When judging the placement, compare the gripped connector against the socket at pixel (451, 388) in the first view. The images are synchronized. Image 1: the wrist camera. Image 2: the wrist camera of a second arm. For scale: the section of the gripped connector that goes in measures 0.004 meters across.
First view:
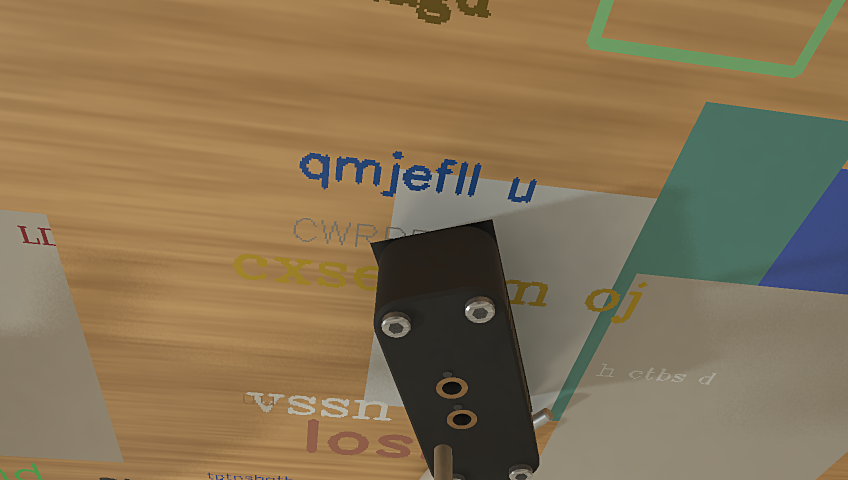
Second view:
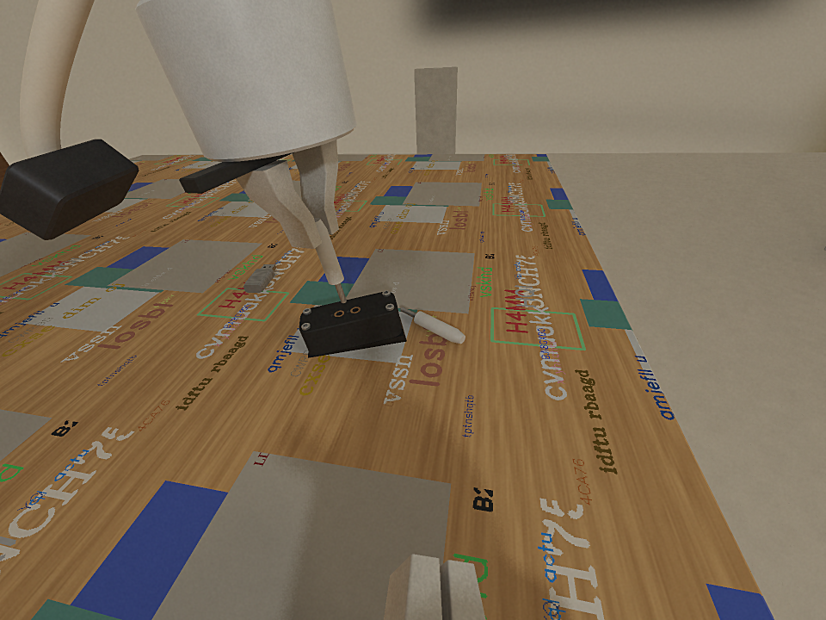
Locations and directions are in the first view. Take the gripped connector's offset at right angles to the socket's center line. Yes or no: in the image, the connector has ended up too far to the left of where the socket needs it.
Yes

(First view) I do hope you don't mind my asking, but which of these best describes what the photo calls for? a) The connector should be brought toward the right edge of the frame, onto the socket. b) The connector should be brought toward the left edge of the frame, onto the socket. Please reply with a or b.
a

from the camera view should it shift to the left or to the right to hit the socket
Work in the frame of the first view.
to the right

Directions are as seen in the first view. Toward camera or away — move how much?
7 mm toward the camera.

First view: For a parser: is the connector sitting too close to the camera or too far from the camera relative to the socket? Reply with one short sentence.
It is too far from the camera.

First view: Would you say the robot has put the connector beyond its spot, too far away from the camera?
Yes
